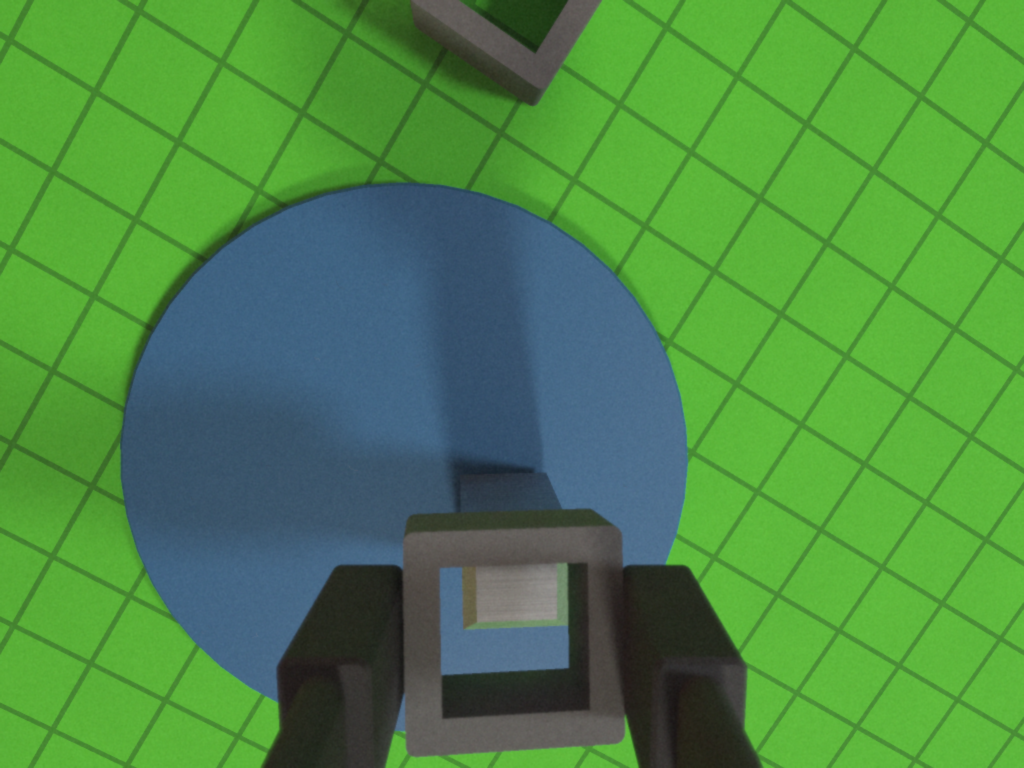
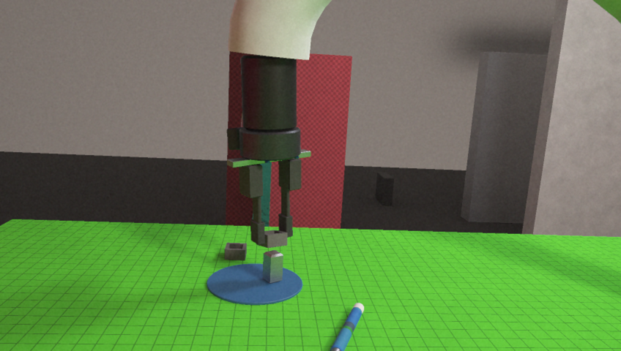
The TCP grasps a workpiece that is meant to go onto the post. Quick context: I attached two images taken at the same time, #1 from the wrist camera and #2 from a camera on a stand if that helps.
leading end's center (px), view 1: [504, 606]
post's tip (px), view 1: [516, 582]
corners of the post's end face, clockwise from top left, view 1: [475, 545], [556, 542], [556, 619], [476, 622]
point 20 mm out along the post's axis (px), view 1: [530, 651]
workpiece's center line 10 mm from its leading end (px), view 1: [512, 630]
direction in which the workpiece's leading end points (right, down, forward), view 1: [-0.11, 0.01, 0.99]
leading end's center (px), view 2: [271, 244]
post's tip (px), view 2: [273, 252]
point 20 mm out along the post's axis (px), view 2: [274, 234]
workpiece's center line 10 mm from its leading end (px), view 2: [271, 235]
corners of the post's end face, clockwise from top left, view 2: [266, 251], [275, 249], [280, 253], [271, 255]
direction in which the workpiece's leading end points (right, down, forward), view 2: [0.00, 1.00, 0.05]
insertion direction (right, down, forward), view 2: [-0.05, 0.98, 0.19]
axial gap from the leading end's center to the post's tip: 9 mm
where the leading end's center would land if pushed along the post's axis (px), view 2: [271, 252]
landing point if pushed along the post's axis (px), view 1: [500, 580]
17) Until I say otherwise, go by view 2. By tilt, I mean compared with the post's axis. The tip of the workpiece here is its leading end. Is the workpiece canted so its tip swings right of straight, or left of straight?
Right
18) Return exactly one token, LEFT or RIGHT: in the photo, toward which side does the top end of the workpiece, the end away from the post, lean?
LEFT
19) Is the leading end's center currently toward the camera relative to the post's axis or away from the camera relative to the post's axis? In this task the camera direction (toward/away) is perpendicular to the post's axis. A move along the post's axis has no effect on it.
toward
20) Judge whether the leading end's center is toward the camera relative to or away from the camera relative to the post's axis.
toward
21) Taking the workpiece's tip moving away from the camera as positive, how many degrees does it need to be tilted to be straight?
9°
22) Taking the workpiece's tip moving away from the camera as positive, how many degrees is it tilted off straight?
-9°
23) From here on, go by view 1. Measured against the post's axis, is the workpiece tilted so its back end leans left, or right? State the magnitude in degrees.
right, 4°
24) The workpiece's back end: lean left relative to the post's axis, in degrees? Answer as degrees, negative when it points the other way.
-4
